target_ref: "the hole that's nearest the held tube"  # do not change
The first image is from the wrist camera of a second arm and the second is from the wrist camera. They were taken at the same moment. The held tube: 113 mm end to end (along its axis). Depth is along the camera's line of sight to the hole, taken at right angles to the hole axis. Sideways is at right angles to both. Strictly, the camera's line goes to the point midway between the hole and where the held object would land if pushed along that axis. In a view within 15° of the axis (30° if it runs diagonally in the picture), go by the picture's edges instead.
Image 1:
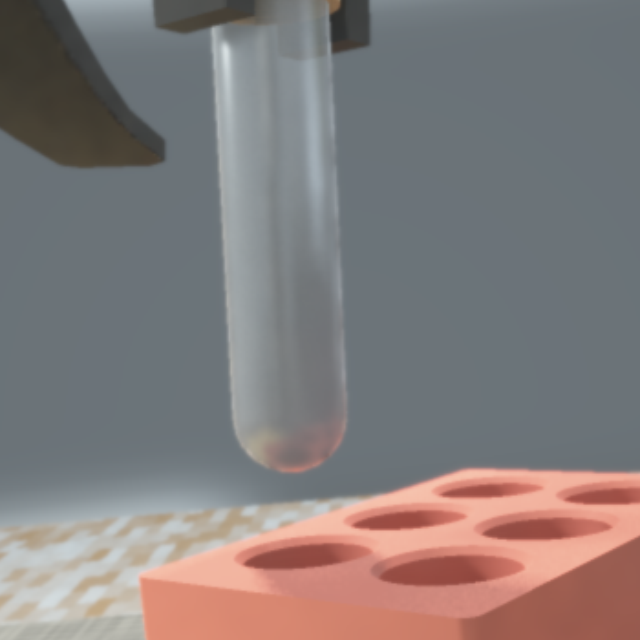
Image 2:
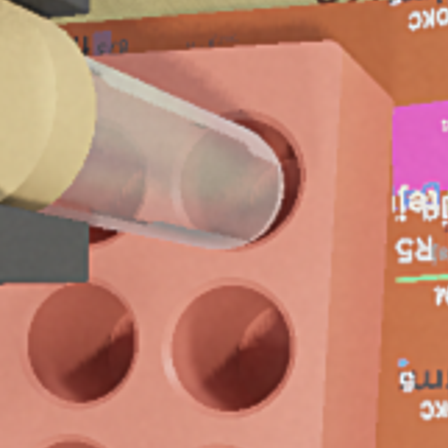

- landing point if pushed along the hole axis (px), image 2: (265, 205)
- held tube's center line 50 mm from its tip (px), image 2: (145, 162)
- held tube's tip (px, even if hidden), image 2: (241, 193)
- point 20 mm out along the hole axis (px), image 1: (298, 460)
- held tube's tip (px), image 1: (292, 470)
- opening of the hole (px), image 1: (307, 551)
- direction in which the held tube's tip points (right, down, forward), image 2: [0.46, -0.02, 0.89]
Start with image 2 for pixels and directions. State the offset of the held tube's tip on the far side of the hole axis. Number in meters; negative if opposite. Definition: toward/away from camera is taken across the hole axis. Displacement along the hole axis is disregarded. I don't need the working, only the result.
-0.0088
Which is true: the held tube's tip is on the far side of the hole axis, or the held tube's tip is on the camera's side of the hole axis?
camera's side
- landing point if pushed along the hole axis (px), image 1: (300, 543)
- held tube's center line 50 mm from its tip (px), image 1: (281, 244)
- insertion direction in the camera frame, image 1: [0.09, 0.99, 0.11]
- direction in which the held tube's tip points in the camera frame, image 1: [0.05, 0.99, 0.09]
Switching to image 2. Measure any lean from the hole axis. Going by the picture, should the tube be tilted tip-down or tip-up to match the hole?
tip-down
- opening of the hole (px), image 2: (236, 180)
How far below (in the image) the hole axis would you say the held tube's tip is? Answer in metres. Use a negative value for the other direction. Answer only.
0.0020
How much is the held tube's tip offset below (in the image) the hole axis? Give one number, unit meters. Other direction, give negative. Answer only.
0.0020
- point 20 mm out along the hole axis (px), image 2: (206, 165)
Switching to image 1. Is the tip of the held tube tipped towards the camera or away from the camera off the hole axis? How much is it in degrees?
towards, 1 degree
